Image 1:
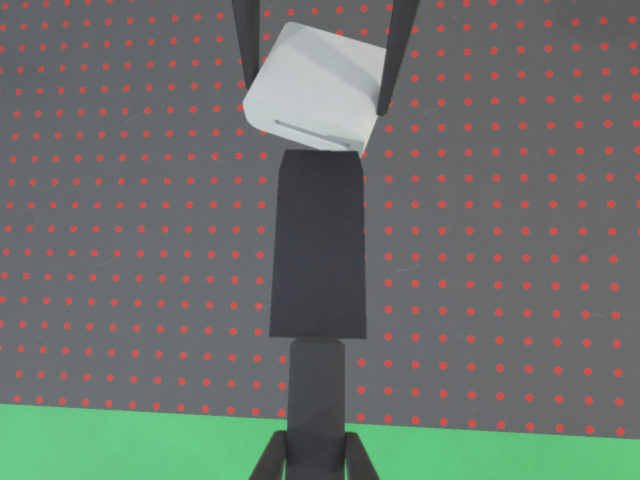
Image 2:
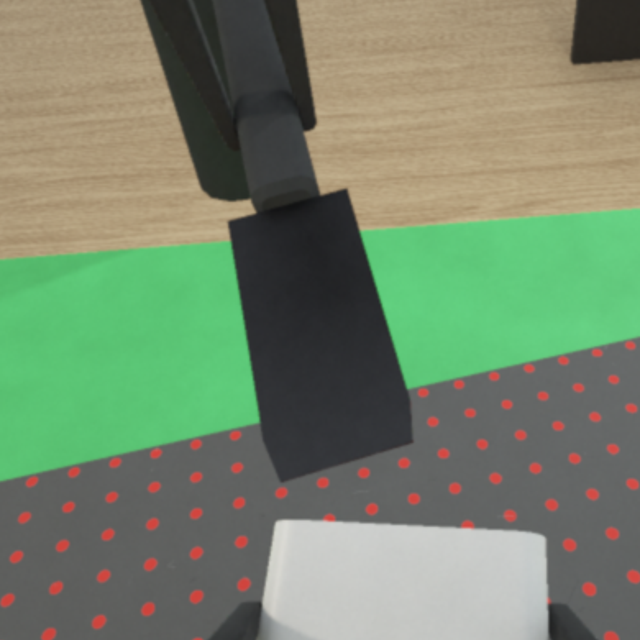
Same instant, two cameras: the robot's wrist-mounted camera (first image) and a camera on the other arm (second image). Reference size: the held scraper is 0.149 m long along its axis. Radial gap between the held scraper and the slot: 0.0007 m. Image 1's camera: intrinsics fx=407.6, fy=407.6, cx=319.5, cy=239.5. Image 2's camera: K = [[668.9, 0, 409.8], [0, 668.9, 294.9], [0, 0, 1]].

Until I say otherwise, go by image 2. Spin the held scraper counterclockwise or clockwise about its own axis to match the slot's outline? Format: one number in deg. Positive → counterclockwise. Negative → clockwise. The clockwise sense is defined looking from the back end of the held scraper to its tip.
0
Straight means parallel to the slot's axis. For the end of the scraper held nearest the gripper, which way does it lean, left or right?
left
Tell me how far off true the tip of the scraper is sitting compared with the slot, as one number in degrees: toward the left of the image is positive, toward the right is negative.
-19°
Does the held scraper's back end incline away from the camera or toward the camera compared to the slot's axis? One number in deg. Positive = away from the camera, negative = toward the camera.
+5
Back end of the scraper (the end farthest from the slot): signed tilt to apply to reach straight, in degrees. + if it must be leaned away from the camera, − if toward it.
-5°
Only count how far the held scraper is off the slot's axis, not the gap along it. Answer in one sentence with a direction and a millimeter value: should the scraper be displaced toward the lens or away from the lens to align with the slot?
It should be displaced 7.1 mm away from the lens.
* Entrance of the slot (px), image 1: (311, 134)
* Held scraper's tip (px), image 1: (321, 150)
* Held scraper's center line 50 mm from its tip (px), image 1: (318, 302)
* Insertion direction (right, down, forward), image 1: [0.35, -0.87, 0.34]
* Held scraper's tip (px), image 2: (347, 462)
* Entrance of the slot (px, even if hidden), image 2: (391, 535)
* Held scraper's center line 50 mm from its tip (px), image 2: (296, 240)
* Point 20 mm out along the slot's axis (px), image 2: (400, 425)
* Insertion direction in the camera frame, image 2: [-0.07, 0.86, -0.50]
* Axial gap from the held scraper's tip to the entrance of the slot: 1.02 cm
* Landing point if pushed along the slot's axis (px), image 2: (340, 523)
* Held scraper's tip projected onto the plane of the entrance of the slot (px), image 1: (332, 126)
